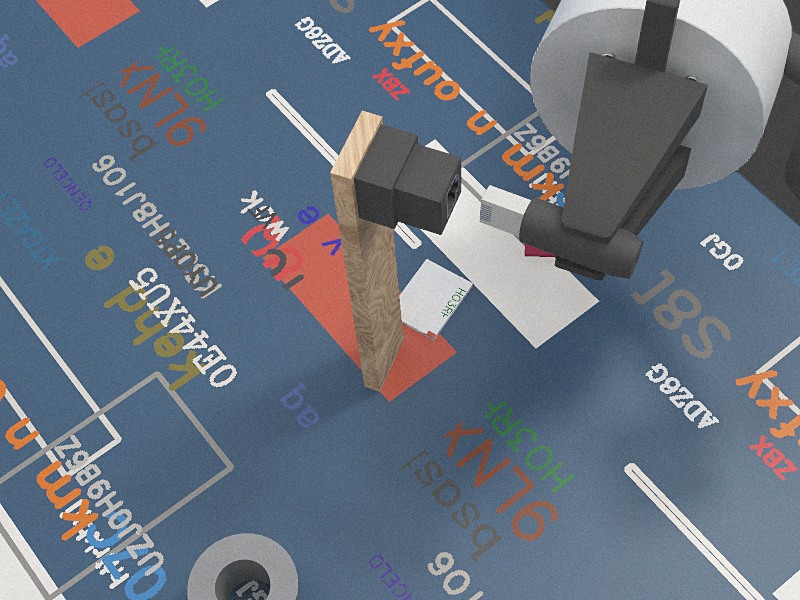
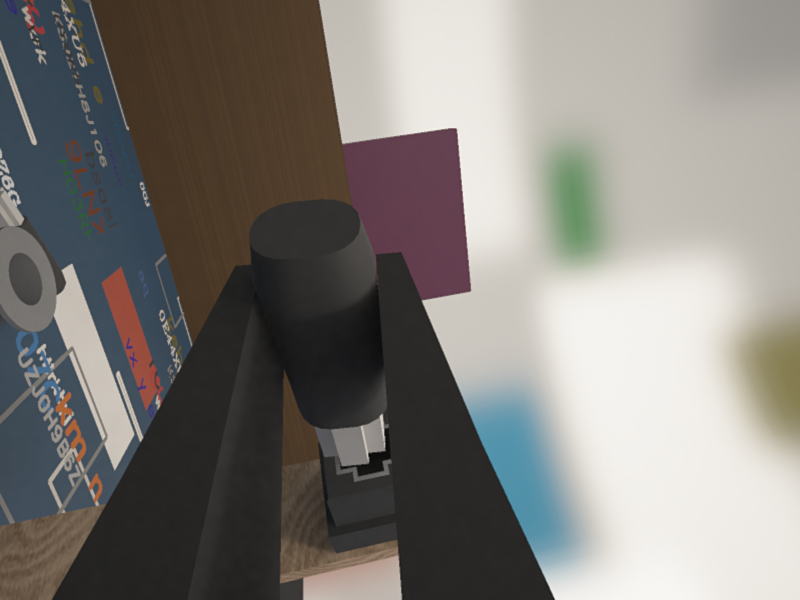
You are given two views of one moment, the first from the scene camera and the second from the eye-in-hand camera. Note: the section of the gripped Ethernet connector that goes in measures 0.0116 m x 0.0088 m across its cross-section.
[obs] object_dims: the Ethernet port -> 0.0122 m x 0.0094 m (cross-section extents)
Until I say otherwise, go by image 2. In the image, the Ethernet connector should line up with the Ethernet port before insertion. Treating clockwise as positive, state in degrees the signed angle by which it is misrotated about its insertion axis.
+7°

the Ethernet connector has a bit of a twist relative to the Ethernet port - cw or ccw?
cw

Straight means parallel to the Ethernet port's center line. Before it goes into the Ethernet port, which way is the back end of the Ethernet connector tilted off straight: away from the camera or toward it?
The back end is tilted 3° away from the camera.

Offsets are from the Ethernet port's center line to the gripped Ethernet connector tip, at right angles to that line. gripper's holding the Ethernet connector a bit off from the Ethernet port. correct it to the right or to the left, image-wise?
to the right

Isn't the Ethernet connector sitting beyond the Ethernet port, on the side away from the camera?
No

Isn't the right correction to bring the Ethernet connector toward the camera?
No

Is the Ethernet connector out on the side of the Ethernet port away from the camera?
No
